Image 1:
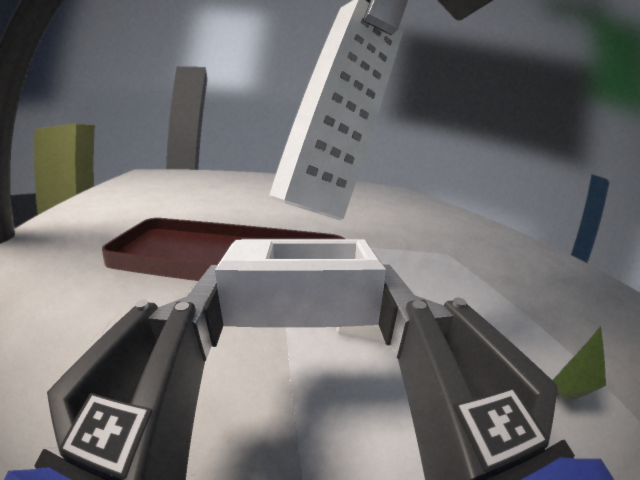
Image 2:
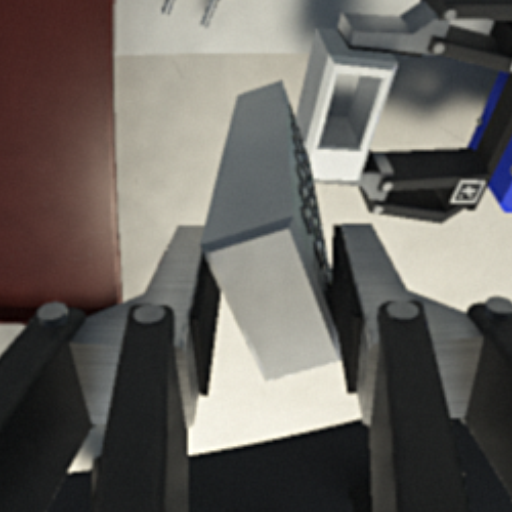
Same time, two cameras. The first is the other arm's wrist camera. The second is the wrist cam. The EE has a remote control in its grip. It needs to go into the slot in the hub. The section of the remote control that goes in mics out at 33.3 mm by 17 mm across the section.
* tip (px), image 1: (306, 209)
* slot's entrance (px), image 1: (316, 248)
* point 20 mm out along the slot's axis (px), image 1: (317, 196)
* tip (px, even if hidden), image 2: (274, 128)
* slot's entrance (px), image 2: (350, 113)
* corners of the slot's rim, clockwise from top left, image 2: (338, 74), (383, 78), (360, 149), (318, 147)
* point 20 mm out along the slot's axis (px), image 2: (363, 144)
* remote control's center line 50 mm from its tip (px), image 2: (275, 177)
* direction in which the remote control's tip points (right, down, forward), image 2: [-0.05, -0.40, 0.92]
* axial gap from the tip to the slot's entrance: 0.0085 m
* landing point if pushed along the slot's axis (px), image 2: (271, 115)
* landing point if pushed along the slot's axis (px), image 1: (306, 226)
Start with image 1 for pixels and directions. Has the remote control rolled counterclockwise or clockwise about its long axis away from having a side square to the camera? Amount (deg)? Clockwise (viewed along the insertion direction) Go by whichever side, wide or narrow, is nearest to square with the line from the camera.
counterclockwise, 31 degrees
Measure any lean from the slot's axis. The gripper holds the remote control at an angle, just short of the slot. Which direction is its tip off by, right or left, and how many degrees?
Left, 17 degrees
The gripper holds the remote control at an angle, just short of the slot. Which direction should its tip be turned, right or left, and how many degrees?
Right, 17 degrees
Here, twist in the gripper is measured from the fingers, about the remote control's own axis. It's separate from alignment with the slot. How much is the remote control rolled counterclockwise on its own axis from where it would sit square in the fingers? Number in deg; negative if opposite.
18
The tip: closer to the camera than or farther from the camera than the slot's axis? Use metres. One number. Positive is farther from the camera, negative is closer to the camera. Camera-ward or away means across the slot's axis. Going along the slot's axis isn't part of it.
0.0307
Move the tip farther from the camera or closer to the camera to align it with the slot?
closer
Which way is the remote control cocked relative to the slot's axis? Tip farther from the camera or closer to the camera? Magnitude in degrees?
closer, 11 degrees
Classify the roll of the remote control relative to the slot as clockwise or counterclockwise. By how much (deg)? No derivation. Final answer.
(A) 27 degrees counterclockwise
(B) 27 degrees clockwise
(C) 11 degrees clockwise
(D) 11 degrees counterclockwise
A
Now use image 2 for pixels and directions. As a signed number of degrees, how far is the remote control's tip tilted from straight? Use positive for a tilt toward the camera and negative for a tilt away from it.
-21°
